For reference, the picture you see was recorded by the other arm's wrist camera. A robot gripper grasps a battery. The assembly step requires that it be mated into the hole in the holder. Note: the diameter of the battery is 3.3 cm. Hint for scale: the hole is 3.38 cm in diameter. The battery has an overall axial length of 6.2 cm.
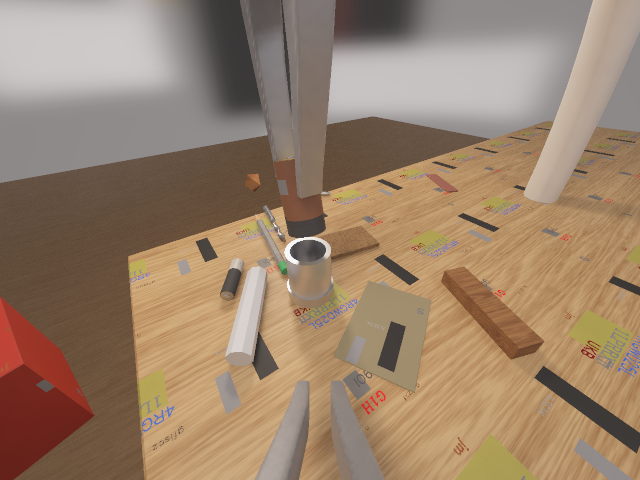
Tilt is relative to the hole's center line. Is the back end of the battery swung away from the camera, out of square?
Yes
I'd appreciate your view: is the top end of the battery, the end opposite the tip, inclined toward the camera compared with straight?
No
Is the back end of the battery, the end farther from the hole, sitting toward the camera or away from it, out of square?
Away from it
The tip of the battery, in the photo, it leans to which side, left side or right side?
right
